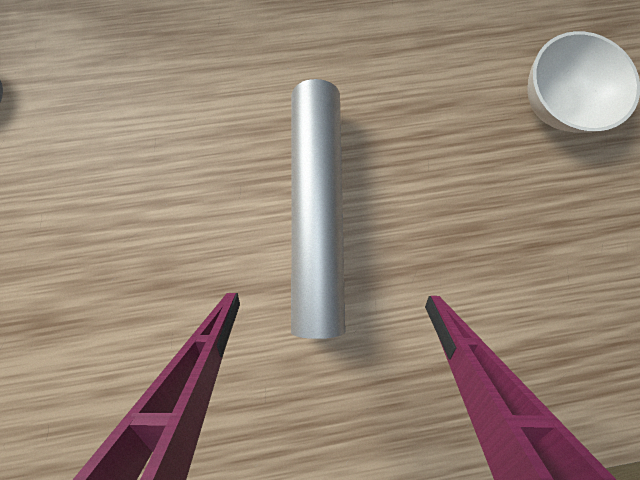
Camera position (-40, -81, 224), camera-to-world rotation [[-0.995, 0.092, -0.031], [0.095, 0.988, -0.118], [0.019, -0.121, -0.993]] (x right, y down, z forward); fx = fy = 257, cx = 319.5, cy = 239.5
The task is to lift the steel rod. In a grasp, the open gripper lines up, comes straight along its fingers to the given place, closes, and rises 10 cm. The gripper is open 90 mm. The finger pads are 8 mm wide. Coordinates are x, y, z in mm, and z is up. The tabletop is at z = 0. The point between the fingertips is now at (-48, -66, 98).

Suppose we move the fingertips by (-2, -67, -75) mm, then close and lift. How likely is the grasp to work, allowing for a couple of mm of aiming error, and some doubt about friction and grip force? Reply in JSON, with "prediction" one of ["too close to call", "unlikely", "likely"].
{"prediction": "too close to call"}

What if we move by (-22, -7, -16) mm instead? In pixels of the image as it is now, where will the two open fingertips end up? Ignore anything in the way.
(288, 278) and (451, 280)

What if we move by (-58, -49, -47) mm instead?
(340, 210) and (469, 213)

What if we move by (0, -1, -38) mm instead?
(257, 290) and (400, 292)

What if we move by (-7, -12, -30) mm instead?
(264, 272) and (413, 274)
